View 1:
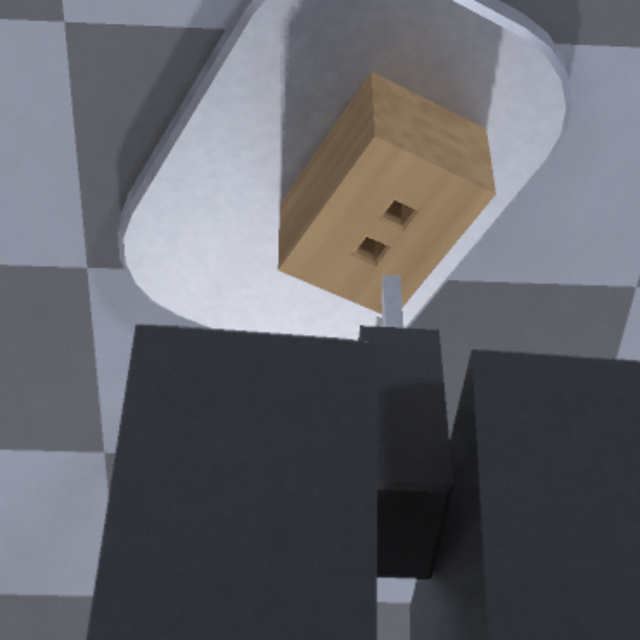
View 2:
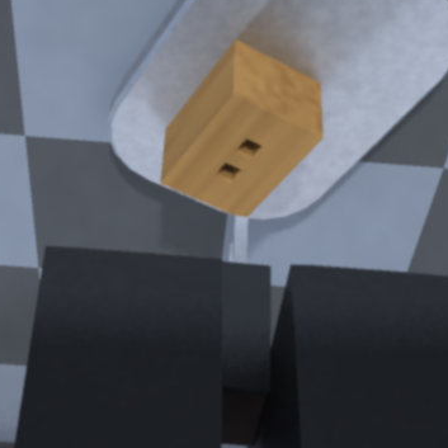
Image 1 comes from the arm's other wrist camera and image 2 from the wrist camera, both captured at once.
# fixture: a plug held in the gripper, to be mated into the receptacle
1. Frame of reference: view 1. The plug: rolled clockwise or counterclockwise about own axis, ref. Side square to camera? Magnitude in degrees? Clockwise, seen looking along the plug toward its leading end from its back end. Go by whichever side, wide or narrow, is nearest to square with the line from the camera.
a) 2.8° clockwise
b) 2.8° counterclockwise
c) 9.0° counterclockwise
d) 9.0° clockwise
d
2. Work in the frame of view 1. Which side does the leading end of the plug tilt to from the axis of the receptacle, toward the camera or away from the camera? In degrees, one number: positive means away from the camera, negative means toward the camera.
0.0
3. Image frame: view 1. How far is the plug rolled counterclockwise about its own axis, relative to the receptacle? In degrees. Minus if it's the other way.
+25.0
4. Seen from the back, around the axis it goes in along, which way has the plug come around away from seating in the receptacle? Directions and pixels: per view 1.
Counterclockwise
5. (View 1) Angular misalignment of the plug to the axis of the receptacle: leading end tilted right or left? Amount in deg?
0.0°
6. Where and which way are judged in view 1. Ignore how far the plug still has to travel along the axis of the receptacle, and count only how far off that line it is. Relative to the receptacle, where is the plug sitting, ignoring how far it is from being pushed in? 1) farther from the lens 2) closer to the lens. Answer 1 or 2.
2
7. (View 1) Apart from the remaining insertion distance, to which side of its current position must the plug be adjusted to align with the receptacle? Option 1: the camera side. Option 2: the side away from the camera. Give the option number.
2
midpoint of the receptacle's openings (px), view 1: [384, 233]
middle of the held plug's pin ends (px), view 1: [387, 302]
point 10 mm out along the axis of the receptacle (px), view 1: [390, 338]
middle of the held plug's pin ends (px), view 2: [238, 234]
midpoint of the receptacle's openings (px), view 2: [239, 161]
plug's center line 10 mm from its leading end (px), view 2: [235, 329]
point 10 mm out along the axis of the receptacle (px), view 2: [236, 247]
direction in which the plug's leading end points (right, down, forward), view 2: [0.05, -0.79, 0.61]
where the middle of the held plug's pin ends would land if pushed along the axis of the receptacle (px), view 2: [240, 168]
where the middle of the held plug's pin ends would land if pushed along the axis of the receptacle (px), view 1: [382, 222]
